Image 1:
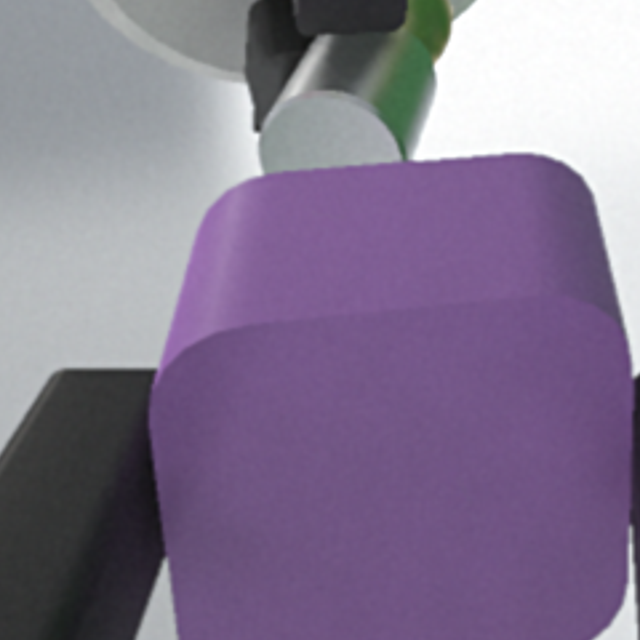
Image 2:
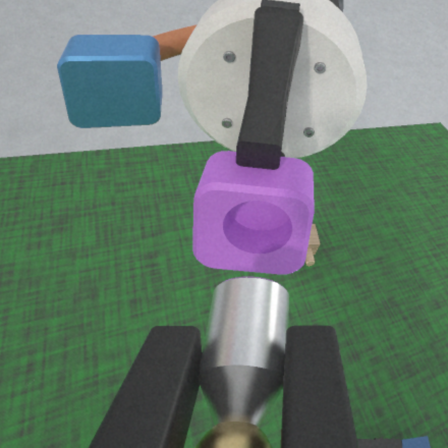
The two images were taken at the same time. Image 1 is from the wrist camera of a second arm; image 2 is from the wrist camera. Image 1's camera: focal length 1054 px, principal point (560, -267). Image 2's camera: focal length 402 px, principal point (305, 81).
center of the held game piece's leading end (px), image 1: (330, 161)
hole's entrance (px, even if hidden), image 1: (375, 339)
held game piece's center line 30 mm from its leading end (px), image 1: (401, 17)
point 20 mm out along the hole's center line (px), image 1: (382, 178)
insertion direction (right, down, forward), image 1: [0.13, 0.26, -0.96]
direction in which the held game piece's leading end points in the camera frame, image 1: [-0.10, 0.24, -0.97]
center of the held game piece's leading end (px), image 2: (251, 294)
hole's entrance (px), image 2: (257, 228)
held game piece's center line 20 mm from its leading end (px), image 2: (238, 411)
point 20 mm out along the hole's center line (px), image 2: (248, 292)
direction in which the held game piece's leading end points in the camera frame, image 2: [0.01, -0.61, 0.79]
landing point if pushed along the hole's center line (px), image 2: (262, 213)
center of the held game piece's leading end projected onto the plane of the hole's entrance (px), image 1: (307, 355)

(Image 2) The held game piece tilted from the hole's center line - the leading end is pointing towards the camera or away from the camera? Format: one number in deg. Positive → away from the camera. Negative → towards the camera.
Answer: -13

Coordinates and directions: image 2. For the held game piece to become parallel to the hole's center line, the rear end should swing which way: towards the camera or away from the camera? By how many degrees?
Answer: towards, 13 degrees

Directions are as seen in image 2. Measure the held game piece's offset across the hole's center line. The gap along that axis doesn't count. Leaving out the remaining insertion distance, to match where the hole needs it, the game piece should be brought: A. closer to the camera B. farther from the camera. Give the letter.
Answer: B

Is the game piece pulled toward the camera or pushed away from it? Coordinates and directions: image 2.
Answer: pulled
